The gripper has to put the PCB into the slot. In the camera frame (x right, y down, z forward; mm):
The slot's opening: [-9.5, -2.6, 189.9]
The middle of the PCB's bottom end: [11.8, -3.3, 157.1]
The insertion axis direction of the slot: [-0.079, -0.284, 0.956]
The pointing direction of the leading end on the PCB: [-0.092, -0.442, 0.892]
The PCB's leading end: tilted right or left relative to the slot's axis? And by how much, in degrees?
left, 1°
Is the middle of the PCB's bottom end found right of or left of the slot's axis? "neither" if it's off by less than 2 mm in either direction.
right
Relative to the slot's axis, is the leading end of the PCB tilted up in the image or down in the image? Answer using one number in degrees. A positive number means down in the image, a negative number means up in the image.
-10
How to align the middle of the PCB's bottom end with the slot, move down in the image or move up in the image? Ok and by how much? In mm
down, 10 mm
